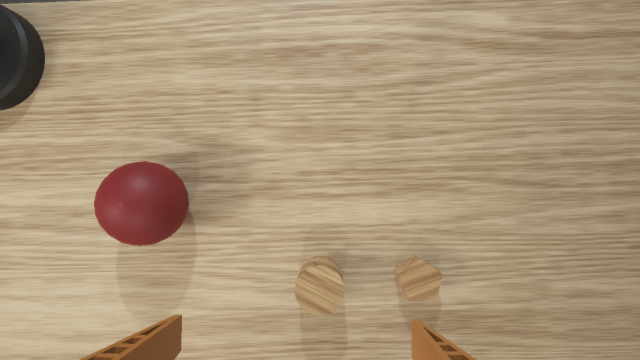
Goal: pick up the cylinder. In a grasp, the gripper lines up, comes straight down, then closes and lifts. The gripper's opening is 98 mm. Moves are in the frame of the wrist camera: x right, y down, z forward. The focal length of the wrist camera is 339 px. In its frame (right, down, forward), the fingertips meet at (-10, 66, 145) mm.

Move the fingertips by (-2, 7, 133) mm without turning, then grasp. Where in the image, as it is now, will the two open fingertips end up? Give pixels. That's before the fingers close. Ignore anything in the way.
(244, 267) and (364, 270)

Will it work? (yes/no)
yes
